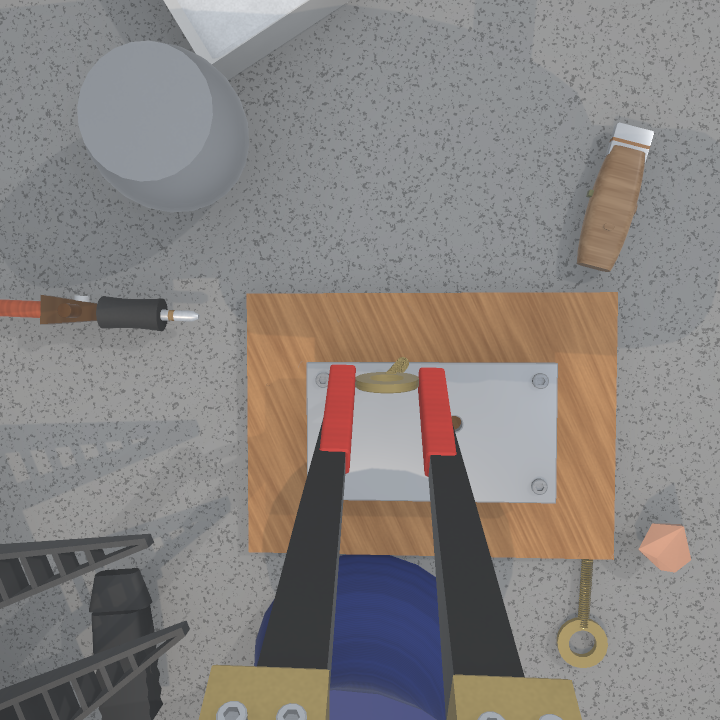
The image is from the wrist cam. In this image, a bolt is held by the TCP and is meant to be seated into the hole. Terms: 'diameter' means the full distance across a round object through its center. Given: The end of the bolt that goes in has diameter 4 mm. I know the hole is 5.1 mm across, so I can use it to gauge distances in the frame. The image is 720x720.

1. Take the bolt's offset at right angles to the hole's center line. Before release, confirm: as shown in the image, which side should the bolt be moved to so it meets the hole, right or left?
Right

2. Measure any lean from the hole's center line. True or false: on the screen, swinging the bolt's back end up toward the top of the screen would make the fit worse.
False

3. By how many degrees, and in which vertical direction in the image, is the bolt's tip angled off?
7° up

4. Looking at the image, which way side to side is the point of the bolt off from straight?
Right

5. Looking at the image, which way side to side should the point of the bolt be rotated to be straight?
Left

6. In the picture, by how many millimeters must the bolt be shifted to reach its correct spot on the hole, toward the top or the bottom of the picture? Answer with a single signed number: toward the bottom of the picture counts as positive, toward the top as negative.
+19.6 mm

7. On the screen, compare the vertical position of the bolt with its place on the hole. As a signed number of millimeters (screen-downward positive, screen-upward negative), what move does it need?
+19.6 mm
